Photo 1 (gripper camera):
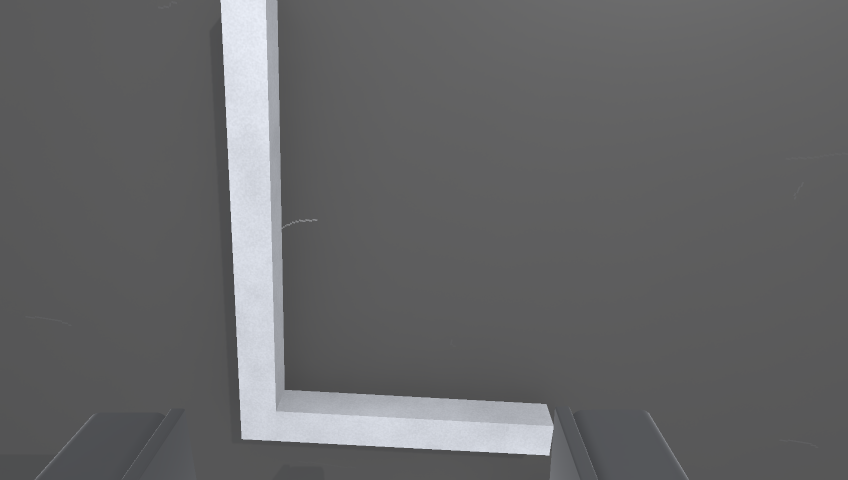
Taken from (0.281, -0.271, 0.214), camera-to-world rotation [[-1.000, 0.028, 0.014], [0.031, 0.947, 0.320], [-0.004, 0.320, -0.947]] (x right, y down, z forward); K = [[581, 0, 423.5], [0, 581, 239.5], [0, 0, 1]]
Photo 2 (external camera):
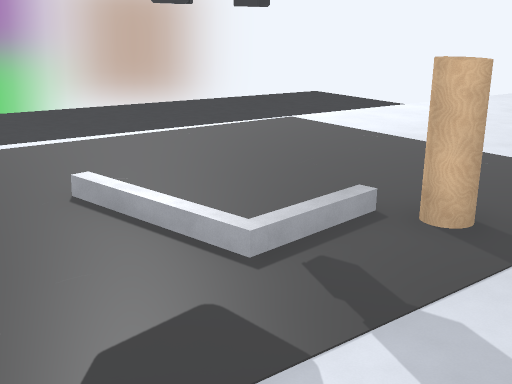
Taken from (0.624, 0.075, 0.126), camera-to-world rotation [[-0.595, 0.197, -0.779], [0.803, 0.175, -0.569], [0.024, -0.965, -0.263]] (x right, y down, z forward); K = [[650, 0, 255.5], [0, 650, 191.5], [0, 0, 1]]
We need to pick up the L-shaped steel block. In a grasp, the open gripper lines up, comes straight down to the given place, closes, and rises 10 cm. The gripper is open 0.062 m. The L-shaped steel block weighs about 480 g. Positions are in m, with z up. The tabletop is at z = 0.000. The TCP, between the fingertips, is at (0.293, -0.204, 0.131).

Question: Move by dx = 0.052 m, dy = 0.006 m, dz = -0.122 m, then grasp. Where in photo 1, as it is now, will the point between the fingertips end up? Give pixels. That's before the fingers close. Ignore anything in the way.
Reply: (264, 255)

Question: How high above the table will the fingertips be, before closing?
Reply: 0.009 m

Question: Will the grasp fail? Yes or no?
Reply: No

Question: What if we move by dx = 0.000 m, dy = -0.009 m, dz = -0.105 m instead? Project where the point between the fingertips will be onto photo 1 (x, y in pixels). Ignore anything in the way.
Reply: (397, 226)

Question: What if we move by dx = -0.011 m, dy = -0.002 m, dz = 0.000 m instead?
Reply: (436, 444)

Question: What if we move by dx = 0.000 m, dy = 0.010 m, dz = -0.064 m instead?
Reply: (394, 332)

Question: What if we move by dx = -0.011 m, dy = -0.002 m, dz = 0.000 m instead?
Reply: (433, 445)

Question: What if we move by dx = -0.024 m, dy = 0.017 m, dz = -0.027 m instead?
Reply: (495, 438)

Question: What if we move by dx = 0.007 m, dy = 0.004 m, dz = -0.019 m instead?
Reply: (349, 410)

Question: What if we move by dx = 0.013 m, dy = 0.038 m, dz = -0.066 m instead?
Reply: (354, 415)
